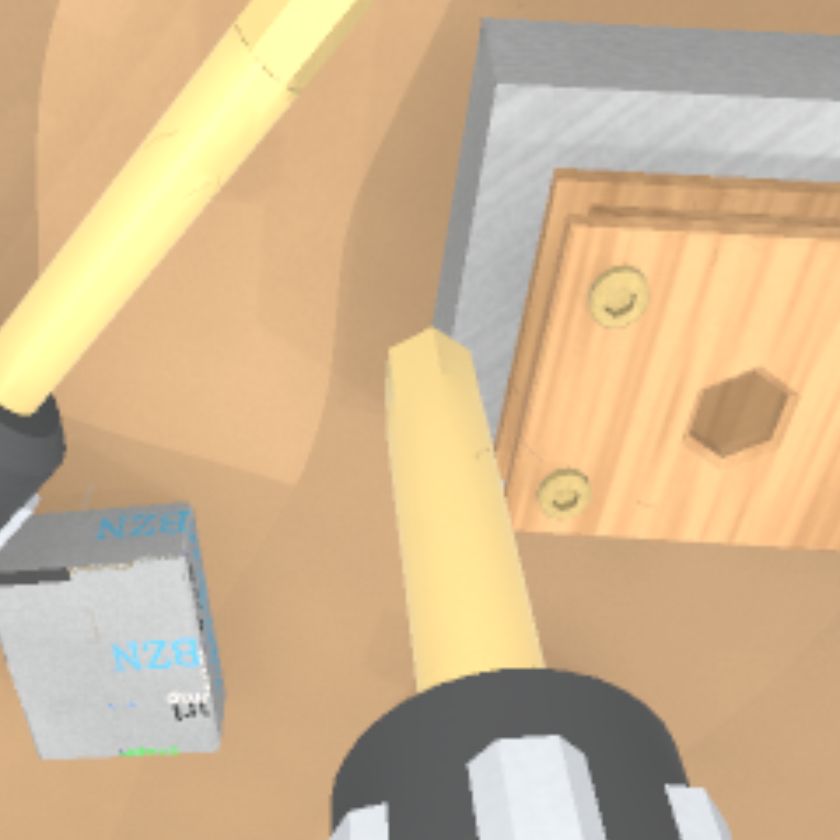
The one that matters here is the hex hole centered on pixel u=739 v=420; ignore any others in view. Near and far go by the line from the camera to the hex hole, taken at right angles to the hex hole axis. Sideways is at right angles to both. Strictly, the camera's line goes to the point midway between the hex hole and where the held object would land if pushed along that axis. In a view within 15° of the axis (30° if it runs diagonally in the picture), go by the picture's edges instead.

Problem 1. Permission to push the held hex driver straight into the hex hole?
No. Swing the held hex driver's back end 3 degrees to the left, pivoting on its tip. Shift the held hex driver 26 mm to the right and 17 mm further from the camera. Then push it straight in.
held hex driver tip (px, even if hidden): (425, 369)
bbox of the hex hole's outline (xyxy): [692, 377, 788, 460]
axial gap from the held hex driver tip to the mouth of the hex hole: 2 mm
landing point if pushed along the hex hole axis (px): (425, 360)
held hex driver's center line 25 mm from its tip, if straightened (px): (438, 524)
